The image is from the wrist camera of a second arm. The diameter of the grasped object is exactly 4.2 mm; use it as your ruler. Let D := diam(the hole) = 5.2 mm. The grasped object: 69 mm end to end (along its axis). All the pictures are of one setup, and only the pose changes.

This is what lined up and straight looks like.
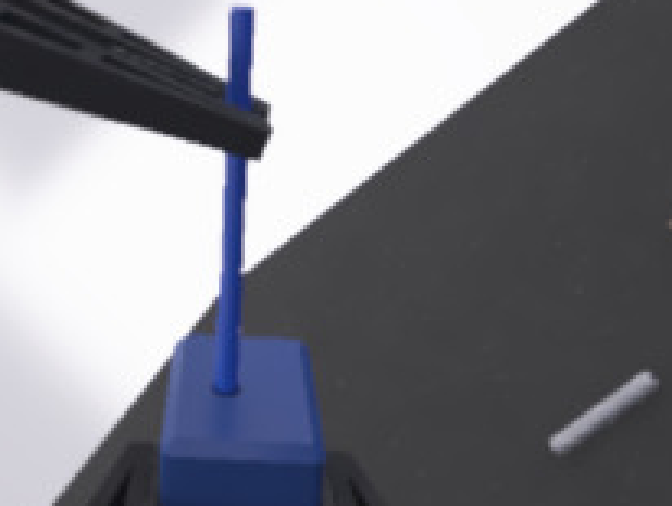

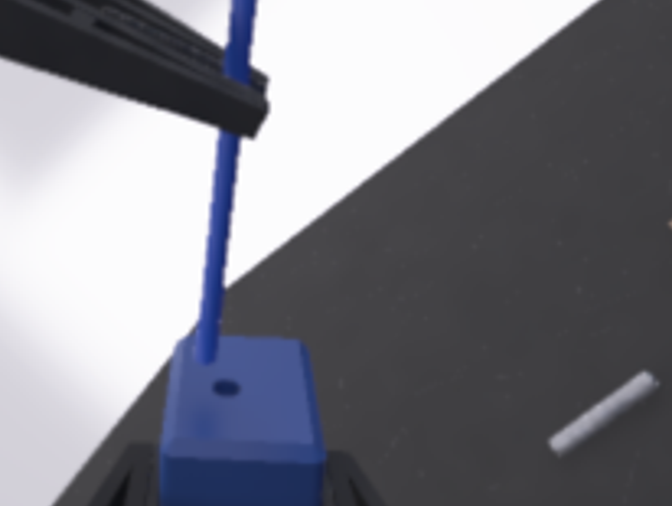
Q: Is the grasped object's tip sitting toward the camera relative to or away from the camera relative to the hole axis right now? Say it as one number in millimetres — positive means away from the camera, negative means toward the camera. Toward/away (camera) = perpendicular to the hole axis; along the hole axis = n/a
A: 0.2
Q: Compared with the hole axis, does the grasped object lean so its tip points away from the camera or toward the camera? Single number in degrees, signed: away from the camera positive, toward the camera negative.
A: 5

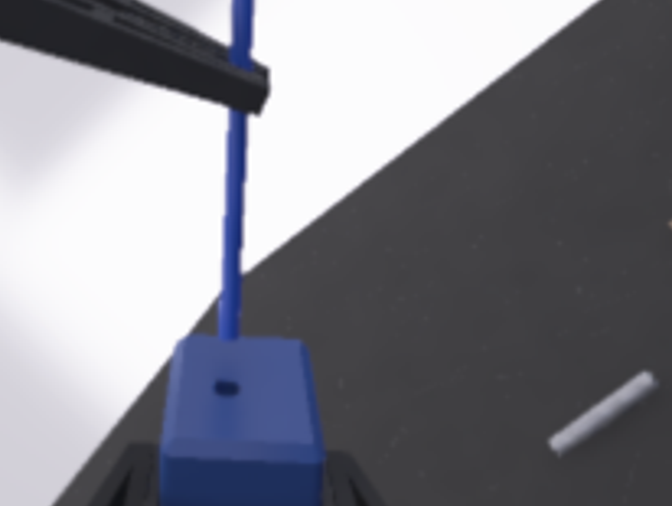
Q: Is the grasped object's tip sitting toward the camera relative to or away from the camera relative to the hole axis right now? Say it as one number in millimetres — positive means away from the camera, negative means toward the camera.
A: 10.9
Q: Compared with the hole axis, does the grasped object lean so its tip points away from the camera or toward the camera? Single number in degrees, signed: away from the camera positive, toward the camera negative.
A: 0

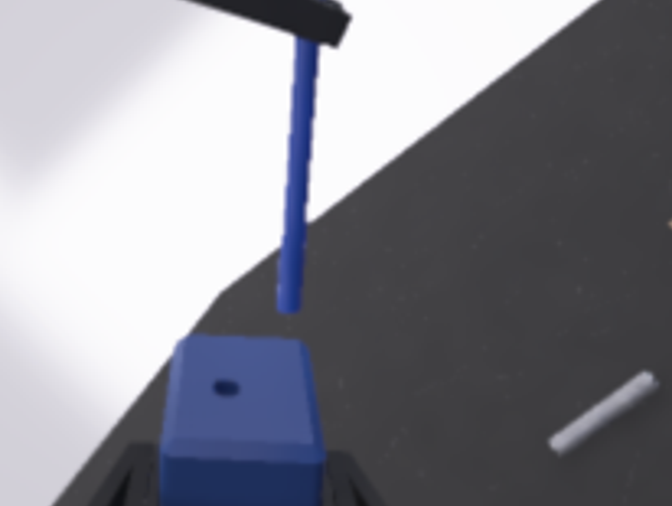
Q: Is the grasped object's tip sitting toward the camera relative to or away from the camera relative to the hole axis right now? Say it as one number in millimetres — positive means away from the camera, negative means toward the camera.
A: -1.5
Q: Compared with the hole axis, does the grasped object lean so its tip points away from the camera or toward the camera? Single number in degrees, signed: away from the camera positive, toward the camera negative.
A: 1
